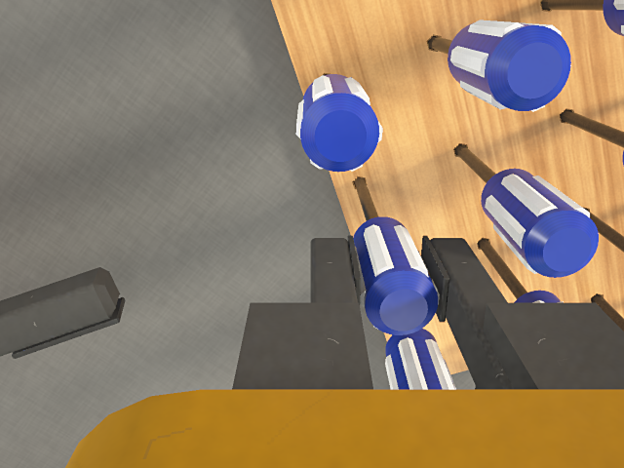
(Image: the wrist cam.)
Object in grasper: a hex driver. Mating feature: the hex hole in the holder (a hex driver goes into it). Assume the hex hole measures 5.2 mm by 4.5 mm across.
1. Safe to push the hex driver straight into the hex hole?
Not yet. Twist the hex driver 3° clockwise, as seen from its rear end. Then push it straight in.
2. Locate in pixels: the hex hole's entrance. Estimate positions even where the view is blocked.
(359, 183)
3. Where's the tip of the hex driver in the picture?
(360, 183)
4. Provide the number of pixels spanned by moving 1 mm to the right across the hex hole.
2.6
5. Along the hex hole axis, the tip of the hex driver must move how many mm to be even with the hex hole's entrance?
0.2 mm
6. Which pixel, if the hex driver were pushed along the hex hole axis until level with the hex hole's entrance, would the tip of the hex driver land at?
(360, 183)
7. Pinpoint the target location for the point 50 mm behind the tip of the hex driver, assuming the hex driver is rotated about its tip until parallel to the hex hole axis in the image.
(374, 231)
